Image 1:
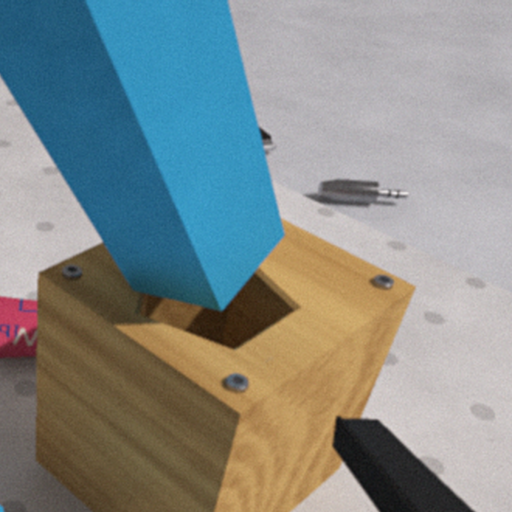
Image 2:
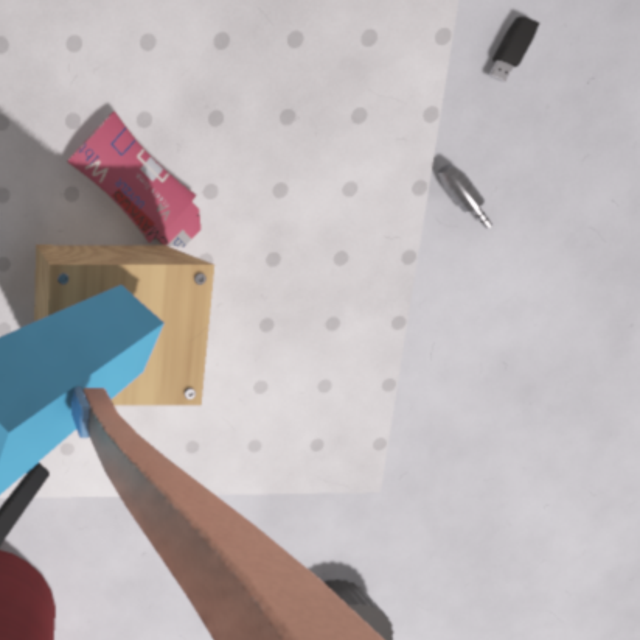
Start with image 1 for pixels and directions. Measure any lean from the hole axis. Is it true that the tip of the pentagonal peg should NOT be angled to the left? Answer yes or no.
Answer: no

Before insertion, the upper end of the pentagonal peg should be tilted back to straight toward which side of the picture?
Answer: Right

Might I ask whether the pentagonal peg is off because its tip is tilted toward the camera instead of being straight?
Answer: No

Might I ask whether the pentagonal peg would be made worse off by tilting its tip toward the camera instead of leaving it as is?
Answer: No

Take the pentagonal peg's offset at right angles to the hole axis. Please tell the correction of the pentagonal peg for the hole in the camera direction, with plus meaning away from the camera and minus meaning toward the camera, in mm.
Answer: -4.5 mm

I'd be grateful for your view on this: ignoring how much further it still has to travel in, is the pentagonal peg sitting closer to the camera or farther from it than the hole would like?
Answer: farther

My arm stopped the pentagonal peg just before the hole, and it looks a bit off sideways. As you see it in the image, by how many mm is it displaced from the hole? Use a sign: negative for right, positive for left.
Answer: +4.6 mm

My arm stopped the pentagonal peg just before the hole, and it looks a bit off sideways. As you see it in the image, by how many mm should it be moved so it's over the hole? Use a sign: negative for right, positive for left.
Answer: -4.6 mm
